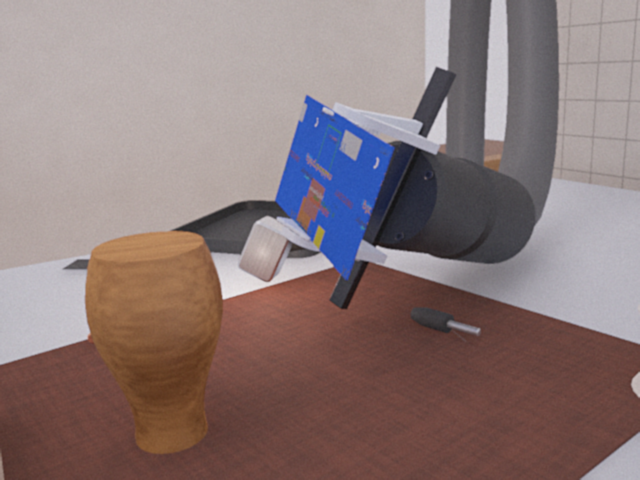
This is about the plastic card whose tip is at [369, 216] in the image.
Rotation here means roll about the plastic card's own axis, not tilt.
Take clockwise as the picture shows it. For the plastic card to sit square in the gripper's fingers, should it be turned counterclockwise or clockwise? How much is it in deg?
Clockwise, 7°
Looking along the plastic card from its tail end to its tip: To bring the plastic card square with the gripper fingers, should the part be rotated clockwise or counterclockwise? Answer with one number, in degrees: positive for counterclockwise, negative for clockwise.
7
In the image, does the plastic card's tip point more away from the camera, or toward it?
Toward
